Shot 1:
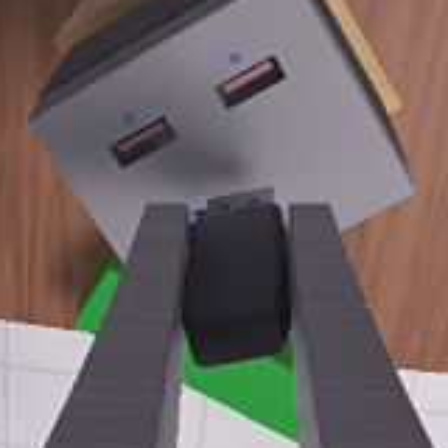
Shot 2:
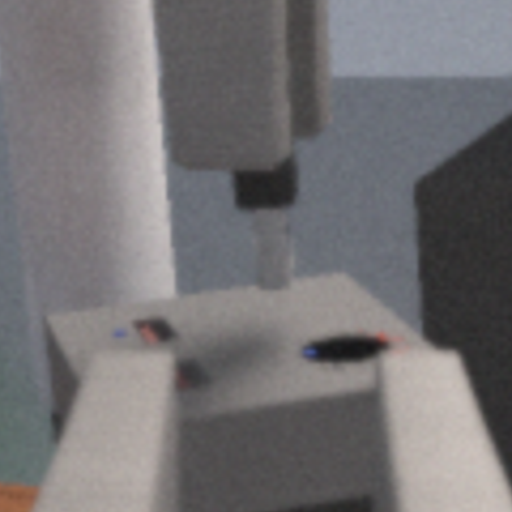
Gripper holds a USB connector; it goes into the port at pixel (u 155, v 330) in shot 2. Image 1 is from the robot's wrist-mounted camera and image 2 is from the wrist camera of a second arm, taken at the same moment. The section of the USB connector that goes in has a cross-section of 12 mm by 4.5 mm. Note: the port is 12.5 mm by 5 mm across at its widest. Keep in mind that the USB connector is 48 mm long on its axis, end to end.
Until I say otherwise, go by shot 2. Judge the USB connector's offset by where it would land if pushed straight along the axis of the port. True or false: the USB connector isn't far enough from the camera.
True

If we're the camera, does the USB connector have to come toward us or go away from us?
away from us

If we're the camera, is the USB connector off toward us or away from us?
toward us

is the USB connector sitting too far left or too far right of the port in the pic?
too far right

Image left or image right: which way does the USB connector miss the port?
Image right

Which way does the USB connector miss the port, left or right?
right
